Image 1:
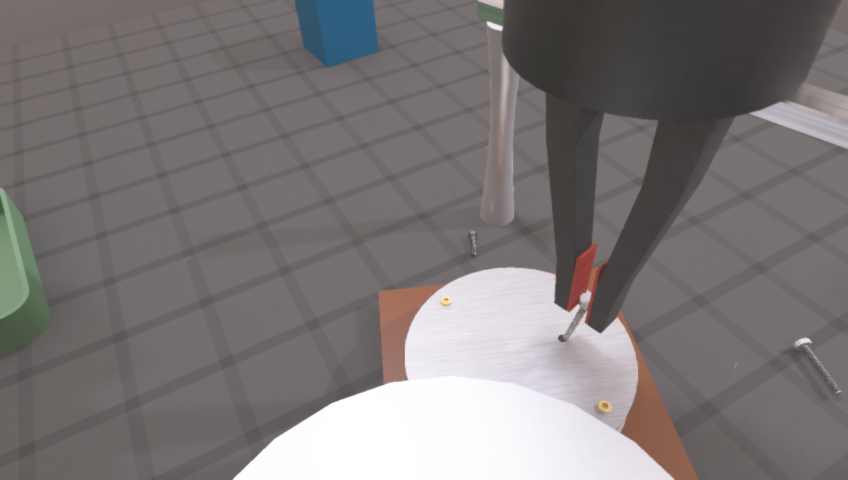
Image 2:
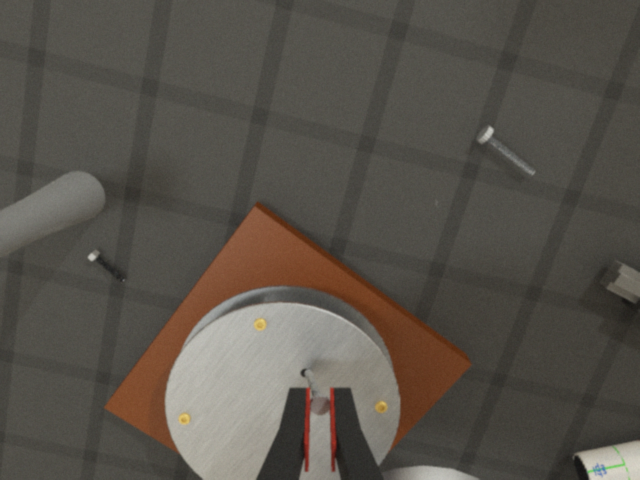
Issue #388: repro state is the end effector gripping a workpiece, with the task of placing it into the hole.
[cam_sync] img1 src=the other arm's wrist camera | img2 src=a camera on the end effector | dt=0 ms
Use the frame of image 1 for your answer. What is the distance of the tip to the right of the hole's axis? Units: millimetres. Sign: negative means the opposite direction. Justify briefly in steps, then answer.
Tip at [566, 337], hole at [562, 338]
Gap along the axis ≈ 1.1 mm
Pushed straight in, it lands at [566, 339]
Its miss has a component of 3.6 px to the right
Scale that way ≈ 2.48 px/mm
Offset = 3.6 / 2.48 = 1.5 mm
Final answer: 1.5

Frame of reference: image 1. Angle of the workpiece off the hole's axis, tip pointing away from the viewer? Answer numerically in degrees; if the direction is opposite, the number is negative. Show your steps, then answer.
Tip at [566, 337]
20 mm back along its center line: [583, 309]
If it were straight, that would be at [572, 306]
The difference has a component of 0.1 px toward the viewer
At about 1.94 px/mm, that's 0.1 / 1.94 = 0.1 mm
Its back end leans asin(0.1 / 20) = 0° that way
Final answer: 0

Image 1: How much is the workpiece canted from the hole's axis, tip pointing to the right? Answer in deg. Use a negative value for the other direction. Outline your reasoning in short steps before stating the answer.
Tip at [566, 337]
20 mm back along its center line: [583, 309]
If it were straight, that would be at [572, 306]
The difference has a component of 10.7 px to the right
At about 2.66 px/mm, that's 10.7 / 2.66 = 4.0 mm
Its back end leans asin(4.0 / 20) = 12° that way, so its tip points to the left
Final answer: -12
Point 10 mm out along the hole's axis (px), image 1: [565, 323]
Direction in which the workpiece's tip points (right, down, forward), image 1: [-0.14, 0.67, 0.73]
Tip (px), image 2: [308, 372]
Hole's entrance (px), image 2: [305, 373]
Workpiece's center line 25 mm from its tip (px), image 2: [319, 404]
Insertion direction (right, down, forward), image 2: [0.00, -0.28, 0.96]
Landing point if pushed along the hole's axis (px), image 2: [308, 371]

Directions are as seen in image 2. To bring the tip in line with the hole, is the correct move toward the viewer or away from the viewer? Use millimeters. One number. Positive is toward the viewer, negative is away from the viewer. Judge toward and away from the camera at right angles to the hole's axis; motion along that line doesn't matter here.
-0.8

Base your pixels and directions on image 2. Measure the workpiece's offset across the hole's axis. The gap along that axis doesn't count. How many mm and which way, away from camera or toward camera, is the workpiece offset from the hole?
0.8 mm toward the camera.

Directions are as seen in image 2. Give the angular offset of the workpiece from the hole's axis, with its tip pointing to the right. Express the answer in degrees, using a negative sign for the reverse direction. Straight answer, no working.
-10

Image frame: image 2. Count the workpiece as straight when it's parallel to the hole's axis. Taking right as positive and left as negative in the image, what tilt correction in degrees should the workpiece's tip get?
10°
